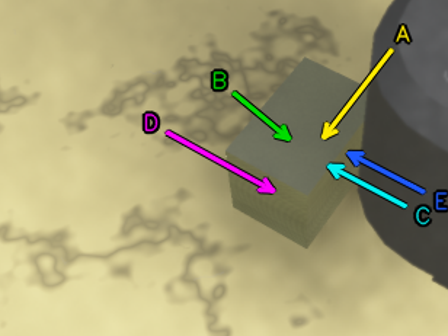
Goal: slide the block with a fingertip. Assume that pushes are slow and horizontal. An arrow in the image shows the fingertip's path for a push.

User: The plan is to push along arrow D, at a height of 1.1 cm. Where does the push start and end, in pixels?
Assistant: From (167, 132) to (272, 190)

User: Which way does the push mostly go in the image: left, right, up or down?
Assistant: right

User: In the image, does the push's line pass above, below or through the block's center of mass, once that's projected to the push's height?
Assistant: Below it

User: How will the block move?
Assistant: It slides, and turns counterclockwise by about 25° (seen from above).
